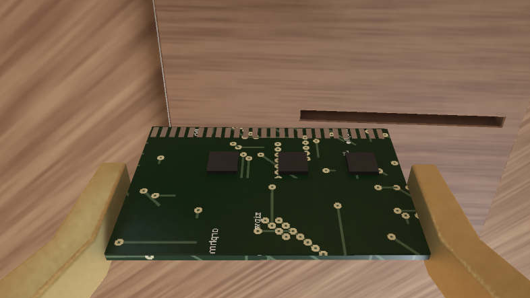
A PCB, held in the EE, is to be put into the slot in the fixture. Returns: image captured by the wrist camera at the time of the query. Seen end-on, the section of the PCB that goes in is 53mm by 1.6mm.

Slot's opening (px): [401, 118]
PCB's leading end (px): [270, 129]
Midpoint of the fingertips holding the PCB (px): [270, 182]
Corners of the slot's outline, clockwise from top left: [300, 110], [504, 117], [501, 126], [300, 120]
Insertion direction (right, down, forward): [0.02, -0.53, 0.85]
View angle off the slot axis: 34°
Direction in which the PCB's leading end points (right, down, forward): [-0.02, -0.59, 0.81]
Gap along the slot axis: 17 mm
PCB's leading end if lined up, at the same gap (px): [416, 157]
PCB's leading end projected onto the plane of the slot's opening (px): [273, 93]
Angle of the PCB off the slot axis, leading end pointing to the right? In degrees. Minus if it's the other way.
-1
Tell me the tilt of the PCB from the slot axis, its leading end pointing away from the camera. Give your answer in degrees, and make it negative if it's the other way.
-4
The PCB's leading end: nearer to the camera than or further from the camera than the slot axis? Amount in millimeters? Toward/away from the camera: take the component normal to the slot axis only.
Nearer, 14 mm
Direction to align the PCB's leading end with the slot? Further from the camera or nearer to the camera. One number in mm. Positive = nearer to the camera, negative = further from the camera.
-14
